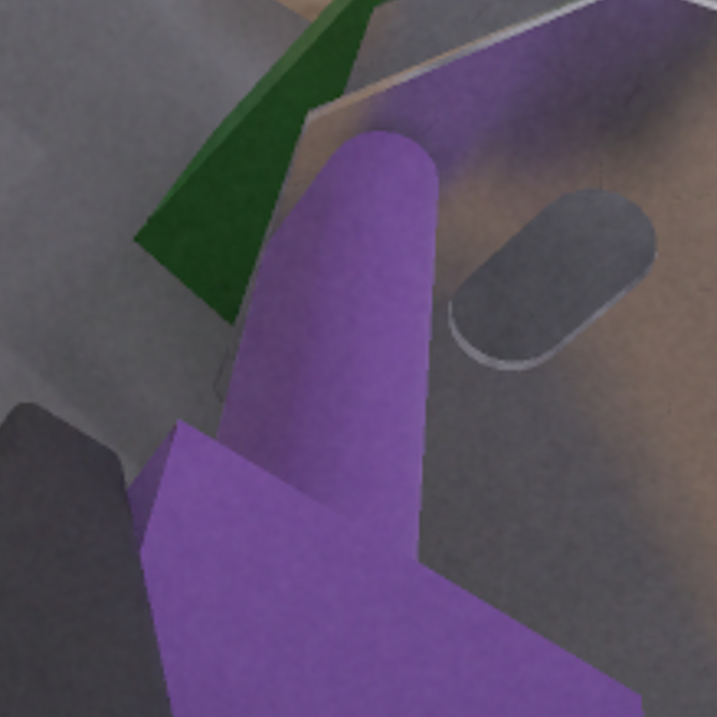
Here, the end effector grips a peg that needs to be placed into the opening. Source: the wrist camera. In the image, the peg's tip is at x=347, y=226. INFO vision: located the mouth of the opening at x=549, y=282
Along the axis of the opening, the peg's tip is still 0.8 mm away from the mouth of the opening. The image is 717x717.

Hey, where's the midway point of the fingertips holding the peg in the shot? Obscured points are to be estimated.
x=274, y=690
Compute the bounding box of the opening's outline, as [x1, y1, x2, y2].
[449, 189, 656, 370]
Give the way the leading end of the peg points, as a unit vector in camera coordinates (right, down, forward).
[0.21, -0.45, 0.87]
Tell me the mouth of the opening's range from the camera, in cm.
13.1 cm
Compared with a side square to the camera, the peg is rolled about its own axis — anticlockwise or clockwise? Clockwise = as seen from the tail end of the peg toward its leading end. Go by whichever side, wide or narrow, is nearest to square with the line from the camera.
Clockwise
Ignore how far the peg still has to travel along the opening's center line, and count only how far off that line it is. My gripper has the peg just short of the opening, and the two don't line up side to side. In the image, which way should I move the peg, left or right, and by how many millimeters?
Right, 15.9 mm
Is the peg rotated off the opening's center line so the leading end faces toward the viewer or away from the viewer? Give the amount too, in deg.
Toward, 1°
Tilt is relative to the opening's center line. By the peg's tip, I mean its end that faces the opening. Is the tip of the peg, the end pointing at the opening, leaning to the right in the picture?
No
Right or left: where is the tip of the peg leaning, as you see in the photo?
left
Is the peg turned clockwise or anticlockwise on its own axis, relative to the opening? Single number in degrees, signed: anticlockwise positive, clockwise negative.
+7
